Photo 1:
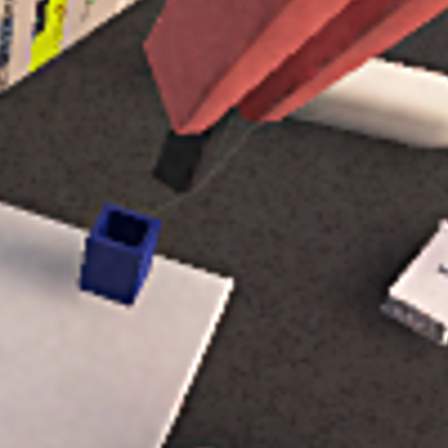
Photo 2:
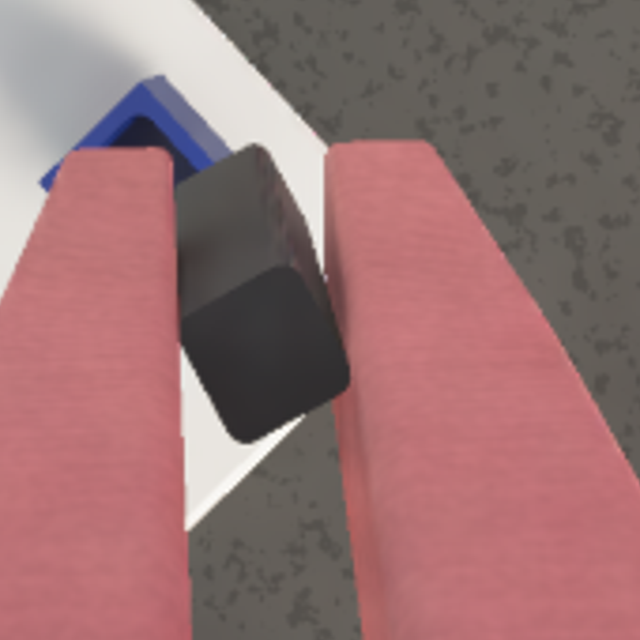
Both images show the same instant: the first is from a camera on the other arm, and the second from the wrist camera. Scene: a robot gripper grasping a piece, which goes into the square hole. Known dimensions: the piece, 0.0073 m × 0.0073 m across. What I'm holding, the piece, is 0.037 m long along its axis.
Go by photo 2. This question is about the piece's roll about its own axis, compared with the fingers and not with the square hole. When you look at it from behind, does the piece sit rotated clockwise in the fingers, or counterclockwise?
counterclockwise
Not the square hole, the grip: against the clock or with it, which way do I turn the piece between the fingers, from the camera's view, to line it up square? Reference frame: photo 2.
with
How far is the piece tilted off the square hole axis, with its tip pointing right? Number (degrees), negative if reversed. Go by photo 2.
-7
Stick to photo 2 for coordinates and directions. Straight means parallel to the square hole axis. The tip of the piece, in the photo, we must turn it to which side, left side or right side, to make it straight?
right
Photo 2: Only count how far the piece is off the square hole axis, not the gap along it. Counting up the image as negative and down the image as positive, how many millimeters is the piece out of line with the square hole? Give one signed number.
+0.7 mm
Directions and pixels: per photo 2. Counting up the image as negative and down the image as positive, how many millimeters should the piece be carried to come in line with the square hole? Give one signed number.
-0.7 mm
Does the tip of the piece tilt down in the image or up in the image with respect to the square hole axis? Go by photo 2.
up
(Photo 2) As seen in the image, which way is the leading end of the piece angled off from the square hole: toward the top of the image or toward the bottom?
top
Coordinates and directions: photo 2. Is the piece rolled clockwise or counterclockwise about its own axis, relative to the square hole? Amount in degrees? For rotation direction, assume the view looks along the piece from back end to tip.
clockwise, 15°
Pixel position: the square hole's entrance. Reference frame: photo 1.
(124, 228)
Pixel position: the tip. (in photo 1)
(176, 176)
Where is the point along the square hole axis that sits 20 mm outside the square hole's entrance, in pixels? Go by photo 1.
(141, 137)
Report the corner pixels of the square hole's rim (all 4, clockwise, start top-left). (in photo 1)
(110, 208), (152, 222), (138, 249), (95, 235)
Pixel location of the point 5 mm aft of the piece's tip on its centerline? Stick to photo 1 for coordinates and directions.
(186, 154)
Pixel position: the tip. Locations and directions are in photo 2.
(240, 213)
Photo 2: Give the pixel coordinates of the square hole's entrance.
(138, 186)
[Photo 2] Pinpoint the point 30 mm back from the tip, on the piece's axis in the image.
(258, 320)
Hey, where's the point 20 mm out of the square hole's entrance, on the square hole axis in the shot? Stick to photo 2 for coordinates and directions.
(96, 214)
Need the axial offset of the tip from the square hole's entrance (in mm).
10.1 mm
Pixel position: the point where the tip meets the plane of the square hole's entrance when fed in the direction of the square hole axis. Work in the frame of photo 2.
(254, 199)
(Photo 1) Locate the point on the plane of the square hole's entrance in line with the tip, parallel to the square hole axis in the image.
(167, 221)
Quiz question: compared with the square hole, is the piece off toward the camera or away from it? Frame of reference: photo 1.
Away from it
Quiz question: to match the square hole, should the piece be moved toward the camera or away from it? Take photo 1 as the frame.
Toward it
